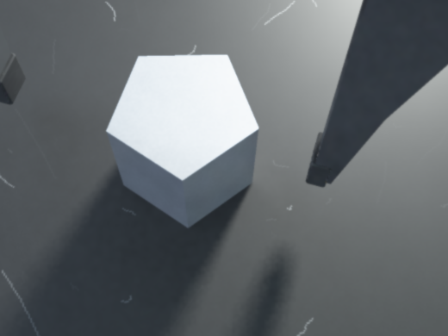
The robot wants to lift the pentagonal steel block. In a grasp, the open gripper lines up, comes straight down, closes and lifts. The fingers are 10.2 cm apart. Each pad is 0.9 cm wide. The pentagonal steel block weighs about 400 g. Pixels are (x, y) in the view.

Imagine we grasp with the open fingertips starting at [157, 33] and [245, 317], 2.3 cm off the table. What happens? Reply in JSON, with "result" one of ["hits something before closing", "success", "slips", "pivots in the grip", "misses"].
{"result": "success"}
